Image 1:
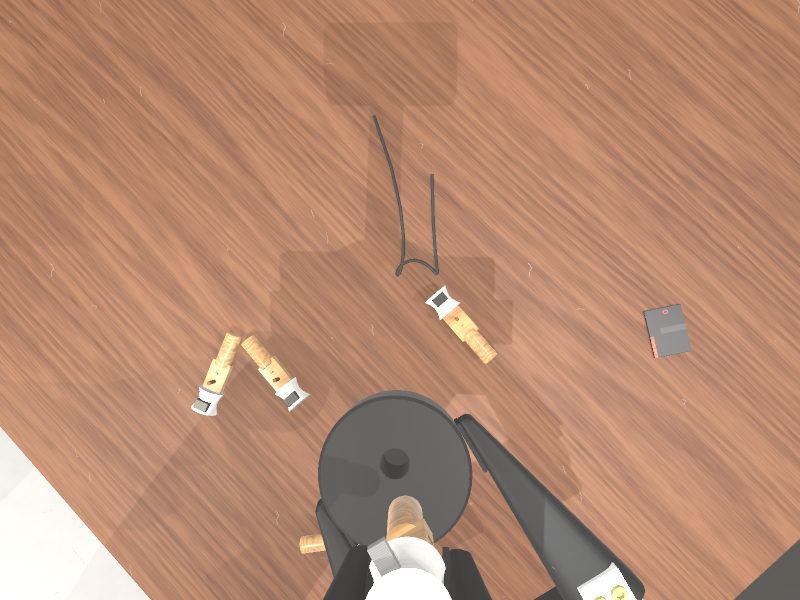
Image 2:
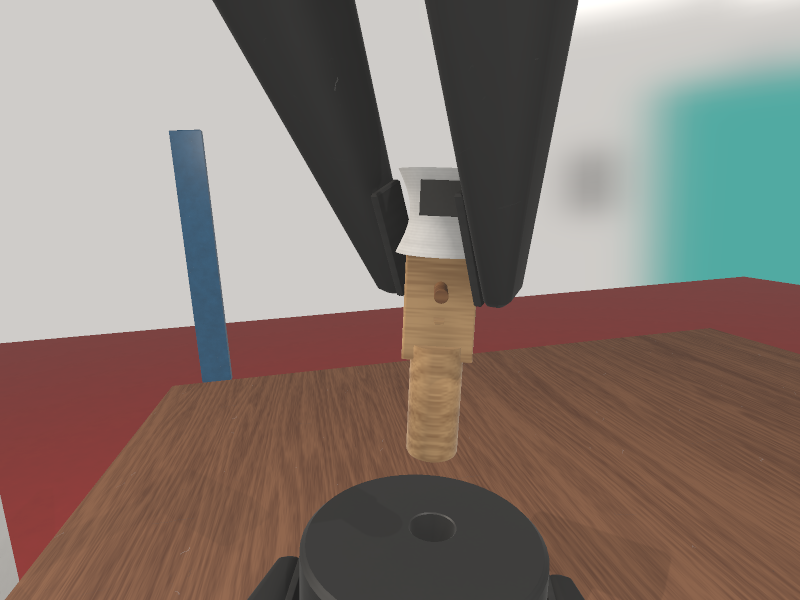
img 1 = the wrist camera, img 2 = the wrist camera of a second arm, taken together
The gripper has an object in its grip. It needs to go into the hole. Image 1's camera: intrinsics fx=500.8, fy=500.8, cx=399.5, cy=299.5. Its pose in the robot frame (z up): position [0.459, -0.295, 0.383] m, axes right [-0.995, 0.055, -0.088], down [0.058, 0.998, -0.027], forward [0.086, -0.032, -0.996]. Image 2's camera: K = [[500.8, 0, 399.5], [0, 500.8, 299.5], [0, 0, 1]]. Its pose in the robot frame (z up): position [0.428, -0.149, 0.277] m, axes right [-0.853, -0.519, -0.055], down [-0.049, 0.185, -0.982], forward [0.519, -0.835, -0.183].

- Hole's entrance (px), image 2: (432, 526)
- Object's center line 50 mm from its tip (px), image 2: (445, 207)
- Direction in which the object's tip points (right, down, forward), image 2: [-0.04, 0.98, 0.20]
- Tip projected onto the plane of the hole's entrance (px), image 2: (427, 553)
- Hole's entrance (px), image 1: (395, 463)
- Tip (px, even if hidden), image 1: (405, 512)

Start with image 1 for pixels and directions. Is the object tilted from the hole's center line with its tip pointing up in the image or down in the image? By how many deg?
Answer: Up, 1°

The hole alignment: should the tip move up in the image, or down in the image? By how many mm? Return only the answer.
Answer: Up, 9.0 mm
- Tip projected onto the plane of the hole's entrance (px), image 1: (406, 489)
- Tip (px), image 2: (431, 449)
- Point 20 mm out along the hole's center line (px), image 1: (392, 479)
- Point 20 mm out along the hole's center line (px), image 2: (435, 447)
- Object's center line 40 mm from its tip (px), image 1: (407, 574)

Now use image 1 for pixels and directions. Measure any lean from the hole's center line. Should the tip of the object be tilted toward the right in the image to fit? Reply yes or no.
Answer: yes

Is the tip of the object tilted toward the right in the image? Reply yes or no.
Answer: no
